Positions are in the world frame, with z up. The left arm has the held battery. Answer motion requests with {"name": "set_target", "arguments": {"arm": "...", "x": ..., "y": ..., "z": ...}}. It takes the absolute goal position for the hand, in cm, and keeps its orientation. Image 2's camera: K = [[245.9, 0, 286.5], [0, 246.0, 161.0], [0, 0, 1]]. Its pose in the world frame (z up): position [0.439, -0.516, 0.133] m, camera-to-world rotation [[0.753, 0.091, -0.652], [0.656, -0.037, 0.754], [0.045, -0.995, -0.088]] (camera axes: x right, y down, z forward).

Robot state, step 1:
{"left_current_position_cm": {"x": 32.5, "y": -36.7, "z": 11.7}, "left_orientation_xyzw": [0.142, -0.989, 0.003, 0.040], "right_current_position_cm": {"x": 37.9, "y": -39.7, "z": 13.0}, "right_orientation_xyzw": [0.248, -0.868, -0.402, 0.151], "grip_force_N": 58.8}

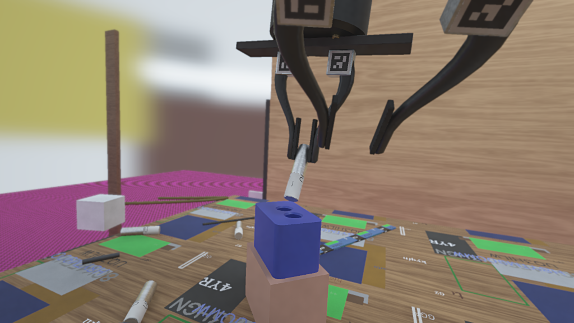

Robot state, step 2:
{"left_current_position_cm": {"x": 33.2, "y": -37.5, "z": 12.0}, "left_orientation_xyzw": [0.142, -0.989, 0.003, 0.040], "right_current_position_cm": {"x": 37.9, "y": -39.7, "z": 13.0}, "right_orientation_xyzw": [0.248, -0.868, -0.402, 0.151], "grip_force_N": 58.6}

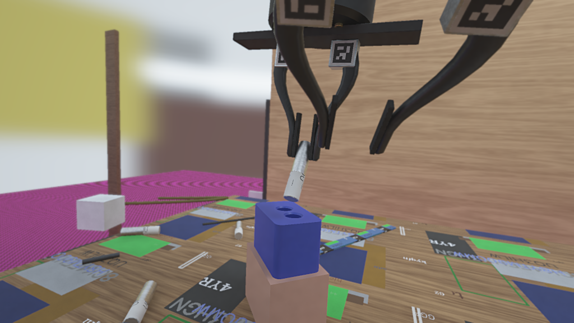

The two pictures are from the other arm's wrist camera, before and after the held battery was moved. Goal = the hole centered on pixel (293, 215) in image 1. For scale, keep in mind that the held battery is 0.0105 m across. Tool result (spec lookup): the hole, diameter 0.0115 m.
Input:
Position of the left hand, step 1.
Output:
{"x": 32.5, "y": -36.7, "z": 11.7}
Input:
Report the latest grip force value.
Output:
58.6 N
